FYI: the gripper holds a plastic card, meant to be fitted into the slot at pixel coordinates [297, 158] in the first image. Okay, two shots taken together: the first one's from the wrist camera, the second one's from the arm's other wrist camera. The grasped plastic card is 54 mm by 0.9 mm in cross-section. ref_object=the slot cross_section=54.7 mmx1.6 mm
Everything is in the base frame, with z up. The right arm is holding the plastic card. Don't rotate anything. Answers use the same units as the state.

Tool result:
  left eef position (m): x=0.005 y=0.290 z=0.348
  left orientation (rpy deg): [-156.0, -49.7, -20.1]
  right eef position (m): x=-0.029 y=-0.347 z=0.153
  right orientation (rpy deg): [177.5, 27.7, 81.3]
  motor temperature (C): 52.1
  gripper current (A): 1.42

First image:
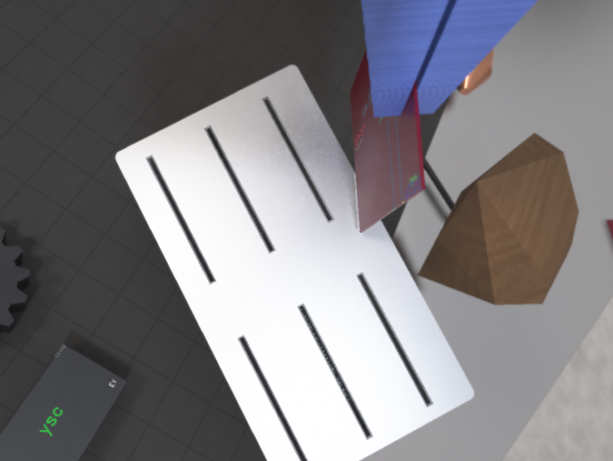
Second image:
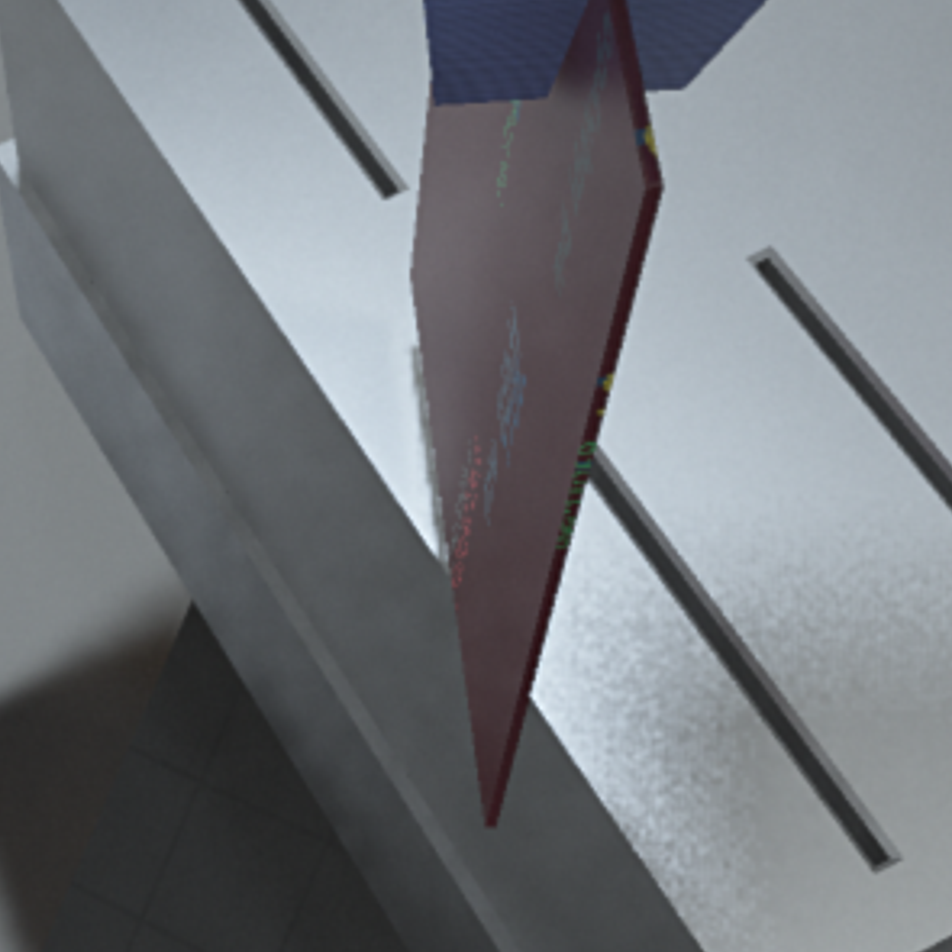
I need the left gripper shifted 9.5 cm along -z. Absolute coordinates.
x=0.005 y=0.290 z=0.253
